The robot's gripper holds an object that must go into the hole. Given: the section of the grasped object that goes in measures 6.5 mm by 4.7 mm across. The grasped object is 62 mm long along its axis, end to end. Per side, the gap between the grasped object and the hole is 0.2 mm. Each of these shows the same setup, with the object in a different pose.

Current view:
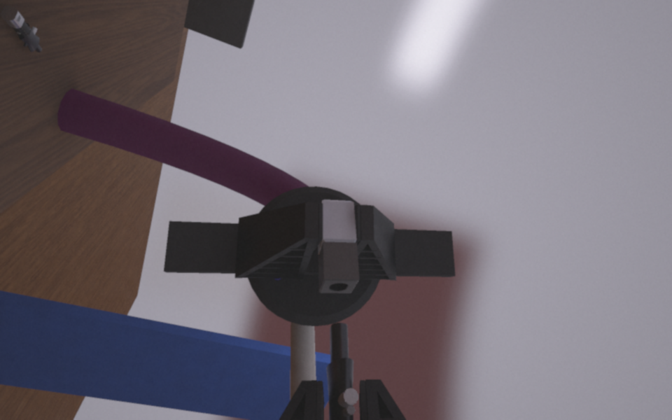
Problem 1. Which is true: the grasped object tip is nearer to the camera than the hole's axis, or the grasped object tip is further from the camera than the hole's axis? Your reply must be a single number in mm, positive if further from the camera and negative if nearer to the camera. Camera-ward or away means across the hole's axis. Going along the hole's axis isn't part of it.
2.7
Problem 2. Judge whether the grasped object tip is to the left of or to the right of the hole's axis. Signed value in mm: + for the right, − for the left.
-0.5
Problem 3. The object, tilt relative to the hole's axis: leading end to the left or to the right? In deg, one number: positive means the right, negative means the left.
1
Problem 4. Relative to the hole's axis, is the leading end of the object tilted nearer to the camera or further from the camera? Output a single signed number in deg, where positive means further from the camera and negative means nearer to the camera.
4
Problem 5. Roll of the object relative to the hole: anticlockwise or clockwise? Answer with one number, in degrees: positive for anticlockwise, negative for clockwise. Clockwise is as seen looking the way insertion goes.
-2
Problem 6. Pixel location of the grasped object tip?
[338, 326]

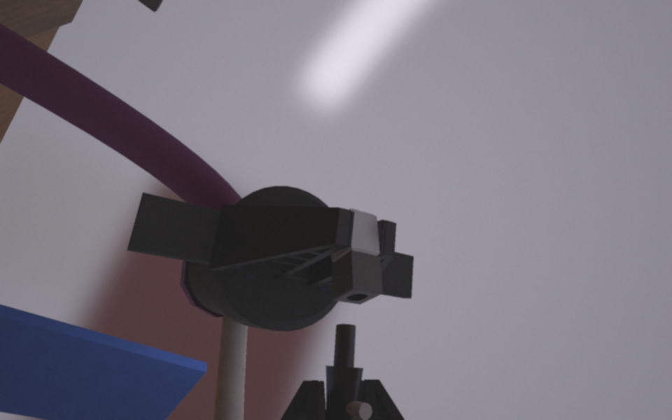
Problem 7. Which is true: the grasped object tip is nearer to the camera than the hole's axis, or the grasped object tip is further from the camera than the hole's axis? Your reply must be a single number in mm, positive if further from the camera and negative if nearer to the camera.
-2.2
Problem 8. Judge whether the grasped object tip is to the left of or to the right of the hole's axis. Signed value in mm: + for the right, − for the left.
-3.4
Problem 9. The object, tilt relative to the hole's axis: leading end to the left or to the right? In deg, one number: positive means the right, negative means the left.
5
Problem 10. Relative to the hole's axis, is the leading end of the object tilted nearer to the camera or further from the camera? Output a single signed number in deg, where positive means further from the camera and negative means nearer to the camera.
-8
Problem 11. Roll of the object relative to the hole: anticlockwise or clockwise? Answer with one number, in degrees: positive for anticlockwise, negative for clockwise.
3
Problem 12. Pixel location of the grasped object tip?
[345, 325]

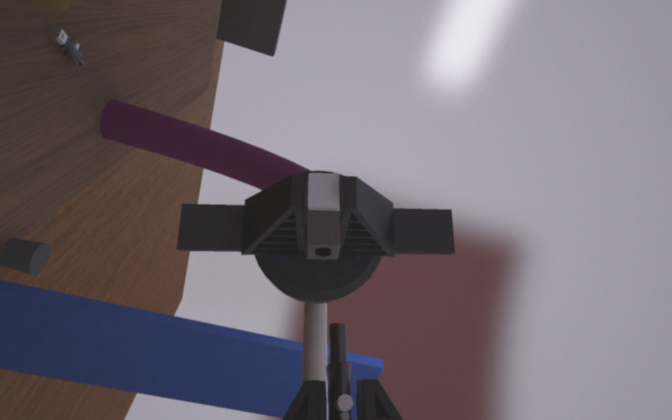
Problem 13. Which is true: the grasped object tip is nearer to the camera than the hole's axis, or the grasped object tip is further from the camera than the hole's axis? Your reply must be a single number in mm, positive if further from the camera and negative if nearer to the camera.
-1.1
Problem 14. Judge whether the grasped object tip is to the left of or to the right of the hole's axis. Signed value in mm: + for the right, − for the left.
4.1
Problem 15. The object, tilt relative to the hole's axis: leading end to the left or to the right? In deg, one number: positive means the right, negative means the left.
-1
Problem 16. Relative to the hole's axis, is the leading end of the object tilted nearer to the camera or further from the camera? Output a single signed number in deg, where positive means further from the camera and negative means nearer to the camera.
-2
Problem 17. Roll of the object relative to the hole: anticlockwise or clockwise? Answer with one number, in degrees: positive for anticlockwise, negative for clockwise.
-2
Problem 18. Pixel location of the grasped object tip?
[337, 325]

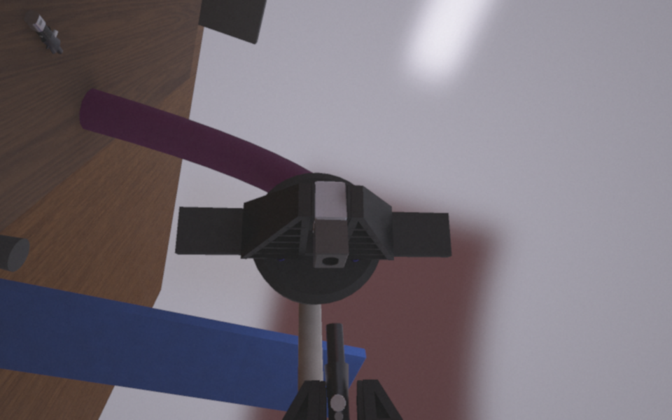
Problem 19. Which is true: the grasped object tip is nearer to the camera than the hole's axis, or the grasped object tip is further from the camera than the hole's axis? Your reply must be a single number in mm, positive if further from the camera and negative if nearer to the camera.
-3.6
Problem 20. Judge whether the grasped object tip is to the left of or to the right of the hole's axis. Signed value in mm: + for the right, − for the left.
0.6
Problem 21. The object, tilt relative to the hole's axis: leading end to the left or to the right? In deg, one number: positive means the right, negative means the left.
-1
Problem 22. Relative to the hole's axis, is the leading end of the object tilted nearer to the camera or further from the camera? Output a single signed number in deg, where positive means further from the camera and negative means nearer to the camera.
0
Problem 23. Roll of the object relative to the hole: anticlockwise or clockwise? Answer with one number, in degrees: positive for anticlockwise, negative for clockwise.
7
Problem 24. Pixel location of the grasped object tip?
[334, 325]
